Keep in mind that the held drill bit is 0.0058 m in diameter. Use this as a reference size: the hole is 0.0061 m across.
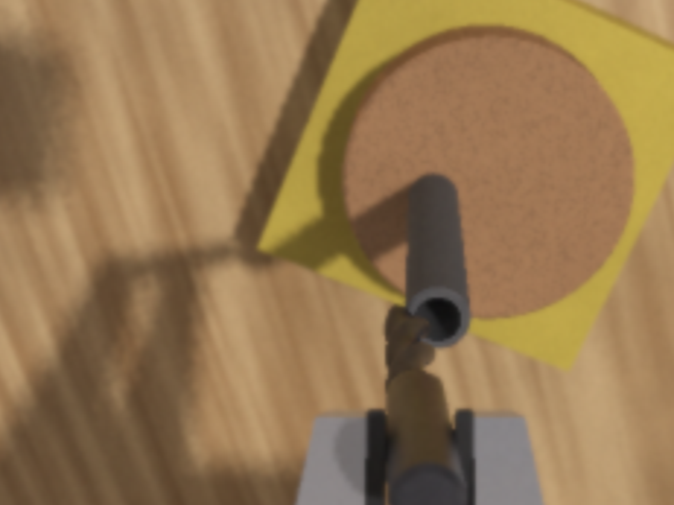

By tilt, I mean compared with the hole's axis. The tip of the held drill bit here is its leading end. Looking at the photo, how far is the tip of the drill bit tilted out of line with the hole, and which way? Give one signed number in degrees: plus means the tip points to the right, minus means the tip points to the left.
-2.0°
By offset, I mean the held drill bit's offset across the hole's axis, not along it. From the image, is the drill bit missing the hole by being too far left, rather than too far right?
Yes
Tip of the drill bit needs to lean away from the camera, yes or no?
No
